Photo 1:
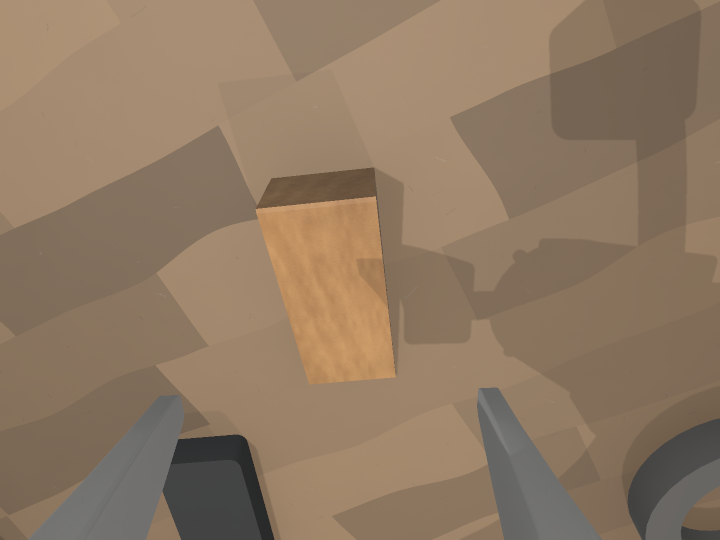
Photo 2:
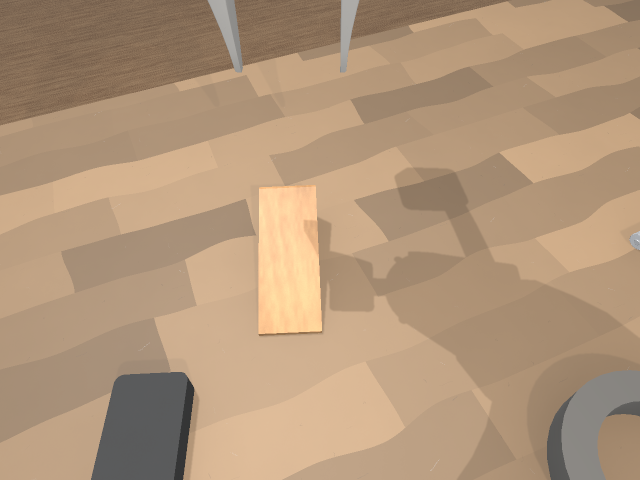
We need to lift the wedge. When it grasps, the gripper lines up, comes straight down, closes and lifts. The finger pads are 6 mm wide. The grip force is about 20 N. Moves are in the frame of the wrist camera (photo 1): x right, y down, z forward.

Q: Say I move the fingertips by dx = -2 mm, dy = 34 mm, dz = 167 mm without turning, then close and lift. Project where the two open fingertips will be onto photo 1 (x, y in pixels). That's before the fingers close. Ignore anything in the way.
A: (284, 391) and (404, 388)

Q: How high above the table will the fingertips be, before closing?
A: 14 mm

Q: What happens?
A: The fingers miss it, and close on air.
